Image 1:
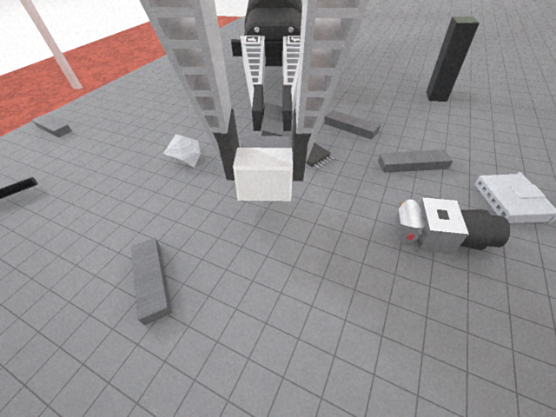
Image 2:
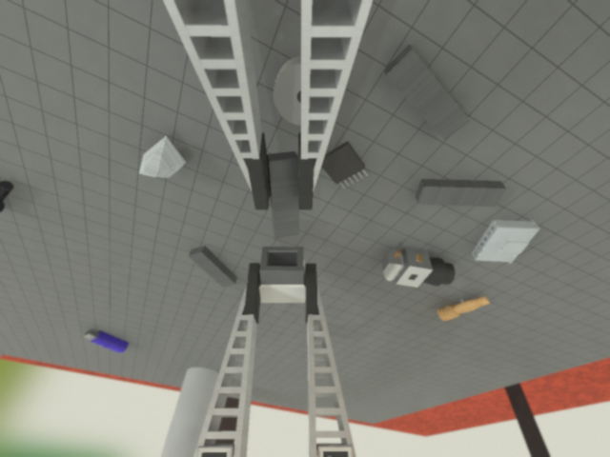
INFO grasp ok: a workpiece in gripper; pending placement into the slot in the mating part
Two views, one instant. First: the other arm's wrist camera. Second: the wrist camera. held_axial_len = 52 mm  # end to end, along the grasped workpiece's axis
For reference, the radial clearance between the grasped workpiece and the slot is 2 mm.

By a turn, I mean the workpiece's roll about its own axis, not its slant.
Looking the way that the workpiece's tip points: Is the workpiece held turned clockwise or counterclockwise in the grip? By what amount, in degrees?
Counterclockwise, 14 degrees
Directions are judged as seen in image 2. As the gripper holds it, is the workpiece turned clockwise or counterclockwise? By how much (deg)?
Counterclockwise, 14 degrees
